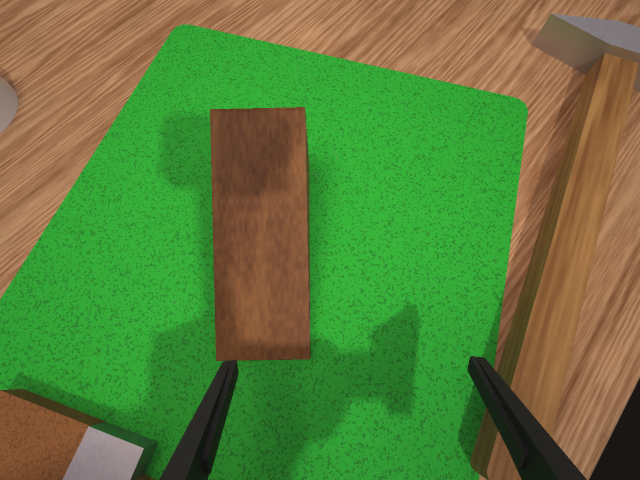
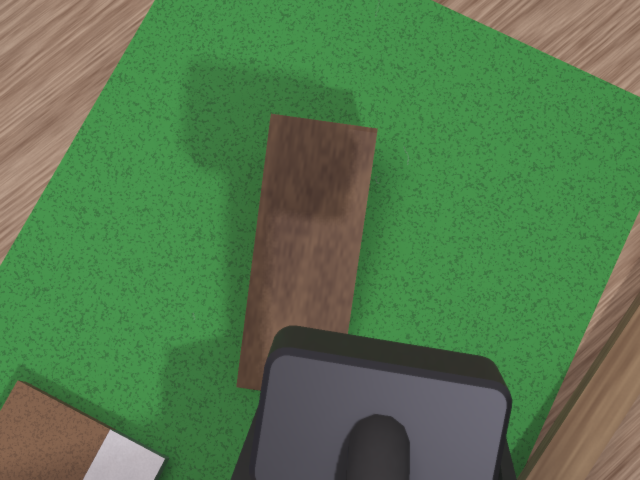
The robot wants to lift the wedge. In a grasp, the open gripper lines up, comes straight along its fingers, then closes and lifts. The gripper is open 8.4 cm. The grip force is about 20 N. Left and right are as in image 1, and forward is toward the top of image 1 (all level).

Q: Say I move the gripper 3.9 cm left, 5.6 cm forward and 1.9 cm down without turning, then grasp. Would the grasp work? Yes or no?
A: Yes

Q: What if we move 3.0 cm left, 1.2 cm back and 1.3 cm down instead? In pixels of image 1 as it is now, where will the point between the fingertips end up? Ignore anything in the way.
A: (274, 398)

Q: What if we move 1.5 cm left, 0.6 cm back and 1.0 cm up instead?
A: (309, 384)
